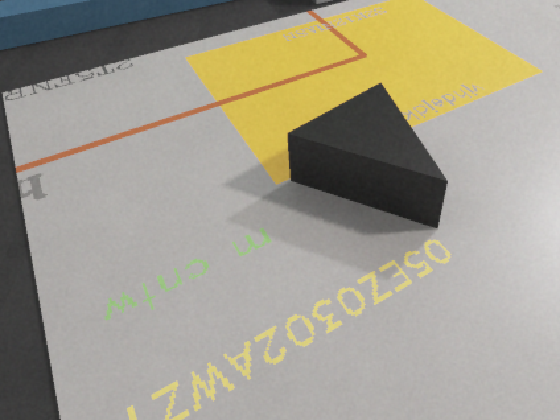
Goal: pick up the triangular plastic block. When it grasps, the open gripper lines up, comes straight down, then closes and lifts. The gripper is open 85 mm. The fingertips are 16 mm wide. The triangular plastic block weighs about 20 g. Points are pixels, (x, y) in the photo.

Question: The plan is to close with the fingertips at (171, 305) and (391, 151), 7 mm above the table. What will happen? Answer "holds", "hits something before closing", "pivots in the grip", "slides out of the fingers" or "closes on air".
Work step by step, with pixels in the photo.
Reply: Way in: a finger hits the triangular plastic block at (378, 107).
Answer: hits something before closing
